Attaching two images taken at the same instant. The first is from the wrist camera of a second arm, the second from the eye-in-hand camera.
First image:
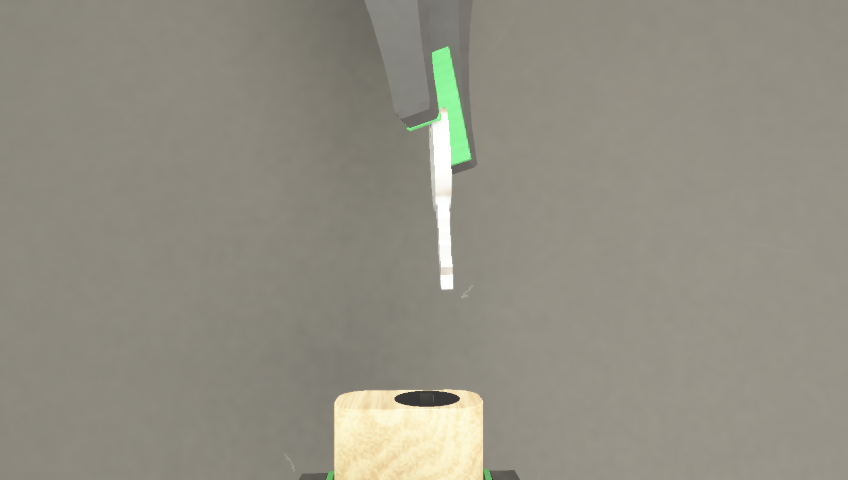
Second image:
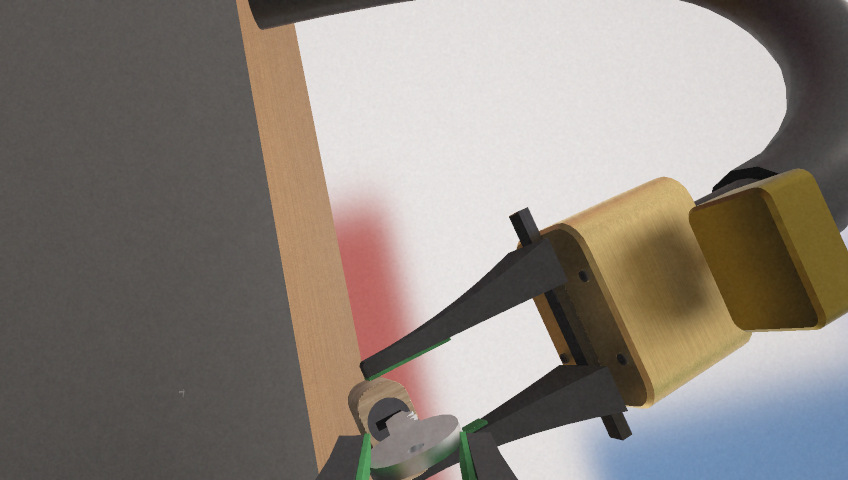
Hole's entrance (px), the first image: (427,398)
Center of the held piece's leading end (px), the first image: (447,289)
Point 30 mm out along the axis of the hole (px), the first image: (426,262)
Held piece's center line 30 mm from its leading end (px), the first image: (439,158)
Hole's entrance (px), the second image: (389,420)
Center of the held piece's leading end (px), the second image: (399,416)
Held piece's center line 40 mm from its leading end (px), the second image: (421,460)
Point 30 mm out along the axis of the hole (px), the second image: (411,435)
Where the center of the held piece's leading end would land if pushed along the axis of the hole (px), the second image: (384,407)
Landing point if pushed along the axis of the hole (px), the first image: (447,398)
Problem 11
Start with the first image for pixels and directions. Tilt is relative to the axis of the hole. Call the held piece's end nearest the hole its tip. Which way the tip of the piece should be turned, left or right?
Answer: It should be turned to the left.
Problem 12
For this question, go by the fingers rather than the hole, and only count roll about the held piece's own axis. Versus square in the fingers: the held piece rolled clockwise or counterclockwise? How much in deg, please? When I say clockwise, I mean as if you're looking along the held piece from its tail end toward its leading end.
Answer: Counterclockwise, 22.5°
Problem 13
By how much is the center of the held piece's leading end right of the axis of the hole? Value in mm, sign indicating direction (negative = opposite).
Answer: 4.5
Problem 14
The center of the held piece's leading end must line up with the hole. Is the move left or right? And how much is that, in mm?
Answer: Left, 4.5 mm
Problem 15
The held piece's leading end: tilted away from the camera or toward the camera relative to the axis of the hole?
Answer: Toward
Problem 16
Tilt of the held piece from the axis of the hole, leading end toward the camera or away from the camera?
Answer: Toward
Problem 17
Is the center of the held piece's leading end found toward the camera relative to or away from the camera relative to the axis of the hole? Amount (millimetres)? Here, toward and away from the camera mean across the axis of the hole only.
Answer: Away, 0.2 mm
